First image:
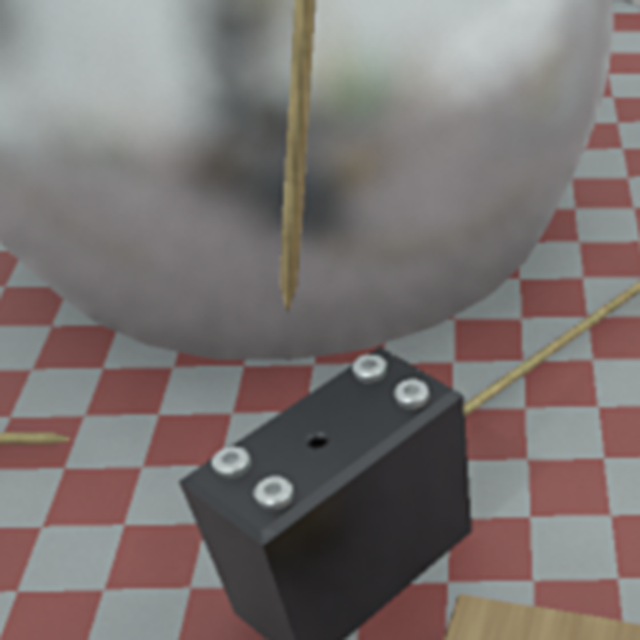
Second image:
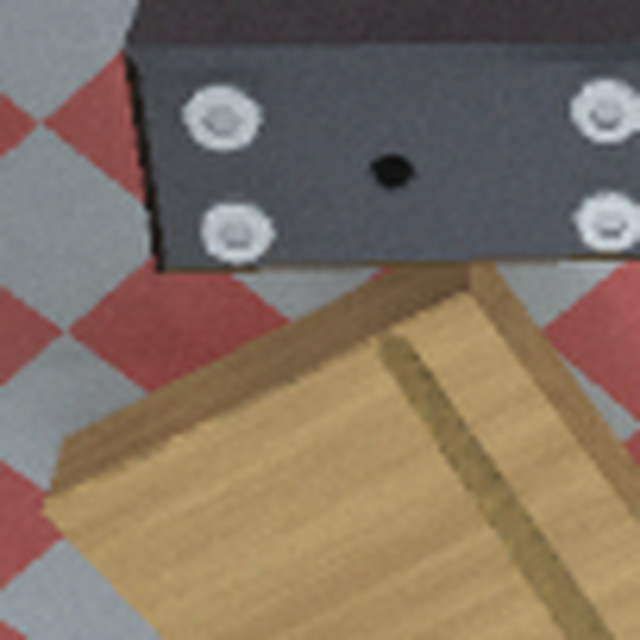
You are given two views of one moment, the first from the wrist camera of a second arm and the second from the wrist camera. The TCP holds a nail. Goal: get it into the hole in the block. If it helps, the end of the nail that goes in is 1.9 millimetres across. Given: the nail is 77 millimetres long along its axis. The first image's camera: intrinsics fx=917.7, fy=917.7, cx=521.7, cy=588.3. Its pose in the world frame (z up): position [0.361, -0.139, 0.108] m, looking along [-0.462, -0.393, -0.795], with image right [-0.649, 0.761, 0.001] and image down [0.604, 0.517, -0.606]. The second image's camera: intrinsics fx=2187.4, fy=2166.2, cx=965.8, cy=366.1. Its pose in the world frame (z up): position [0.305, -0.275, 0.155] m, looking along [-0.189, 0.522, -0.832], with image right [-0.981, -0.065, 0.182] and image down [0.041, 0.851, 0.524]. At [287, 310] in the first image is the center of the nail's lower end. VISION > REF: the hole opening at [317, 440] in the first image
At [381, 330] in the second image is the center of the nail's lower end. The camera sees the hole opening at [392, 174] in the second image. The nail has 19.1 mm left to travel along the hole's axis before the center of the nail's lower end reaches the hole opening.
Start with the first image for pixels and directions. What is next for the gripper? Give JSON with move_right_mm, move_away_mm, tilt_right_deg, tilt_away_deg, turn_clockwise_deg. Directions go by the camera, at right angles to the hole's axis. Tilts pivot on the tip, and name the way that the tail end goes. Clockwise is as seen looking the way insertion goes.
{"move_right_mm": -0.1, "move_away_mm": 0.1, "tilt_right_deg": -16, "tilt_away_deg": -12, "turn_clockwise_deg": 0}
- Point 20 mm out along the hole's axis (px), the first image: [284, 302]
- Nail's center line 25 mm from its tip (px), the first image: [302, 47]
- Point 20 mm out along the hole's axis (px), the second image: [378, 337]
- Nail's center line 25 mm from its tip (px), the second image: [544, 570]
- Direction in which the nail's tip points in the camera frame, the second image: [-0.50, -0.47, 0.73]
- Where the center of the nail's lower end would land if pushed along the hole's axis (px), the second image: [393, 176]
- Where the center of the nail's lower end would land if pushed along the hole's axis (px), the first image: [318, 440]

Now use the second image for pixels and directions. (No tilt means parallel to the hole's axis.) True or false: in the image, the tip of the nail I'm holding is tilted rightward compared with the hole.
False
